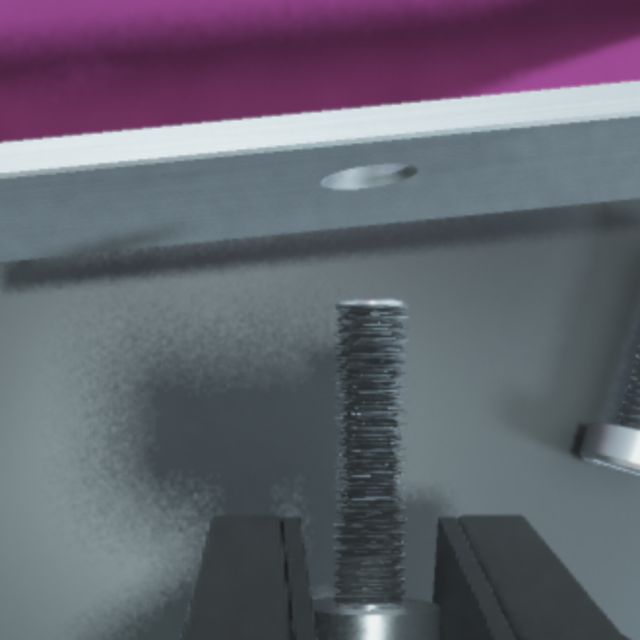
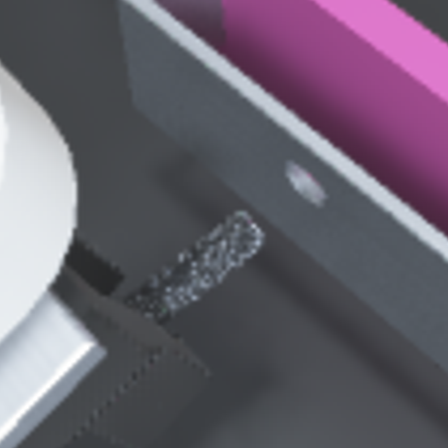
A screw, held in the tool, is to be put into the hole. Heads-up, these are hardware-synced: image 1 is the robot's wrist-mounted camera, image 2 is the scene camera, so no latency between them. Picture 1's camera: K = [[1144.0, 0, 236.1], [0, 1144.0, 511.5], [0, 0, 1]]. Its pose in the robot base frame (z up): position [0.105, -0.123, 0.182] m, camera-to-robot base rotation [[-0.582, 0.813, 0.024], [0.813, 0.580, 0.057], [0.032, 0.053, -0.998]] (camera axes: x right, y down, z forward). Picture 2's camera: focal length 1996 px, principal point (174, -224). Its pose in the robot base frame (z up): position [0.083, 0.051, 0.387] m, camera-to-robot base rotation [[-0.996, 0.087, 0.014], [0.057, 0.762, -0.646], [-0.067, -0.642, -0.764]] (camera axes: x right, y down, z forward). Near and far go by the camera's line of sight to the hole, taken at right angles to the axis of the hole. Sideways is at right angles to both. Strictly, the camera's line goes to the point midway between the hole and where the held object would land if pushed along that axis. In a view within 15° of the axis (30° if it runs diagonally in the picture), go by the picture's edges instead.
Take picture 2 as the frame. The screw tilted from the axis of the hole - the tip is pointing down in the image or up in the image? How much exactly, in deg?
6 deg down

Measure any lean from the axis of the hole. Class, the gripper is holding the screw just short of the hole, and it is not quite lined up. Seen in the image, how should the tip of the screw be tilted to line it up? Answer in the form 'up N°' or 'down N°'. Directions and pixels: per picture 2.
up 6°

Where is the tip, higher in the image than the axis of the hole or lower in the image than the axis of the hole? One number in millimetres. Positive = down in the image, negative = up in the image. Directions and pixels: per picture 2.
-1
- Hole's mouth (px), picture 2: (305, 184)
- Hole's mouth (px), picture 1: (369, 177)
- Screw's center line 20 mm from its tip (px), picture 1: (370, 491)
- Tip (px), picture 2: (250, 228)
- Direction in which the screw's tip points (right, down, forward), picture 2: [0.78, -0.52, 0.36]
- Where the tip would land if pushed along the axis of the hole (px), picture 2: (301, 180)
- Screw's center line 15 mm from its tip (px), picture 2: (186, 278)
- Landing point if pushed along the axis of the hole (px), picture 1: (359, 177)

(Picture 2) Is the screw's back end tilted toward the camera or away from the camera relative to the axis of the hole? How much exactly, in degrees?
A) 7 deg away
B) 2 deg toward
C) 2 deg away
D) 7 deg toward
C

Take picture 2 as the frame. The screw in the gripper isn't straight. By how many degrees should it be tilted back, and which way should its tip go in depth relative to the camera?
2°, tip away from the camera
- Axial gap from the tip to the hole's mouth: 13 mm
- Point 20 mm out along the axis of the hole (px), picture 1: (387, 366)
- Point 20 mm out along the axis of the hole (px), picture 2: (229, 257)
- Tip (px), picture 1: (371, 303)

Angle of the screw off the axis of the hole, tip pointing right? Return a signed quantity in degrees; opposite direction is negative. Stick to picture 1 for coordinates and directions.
6
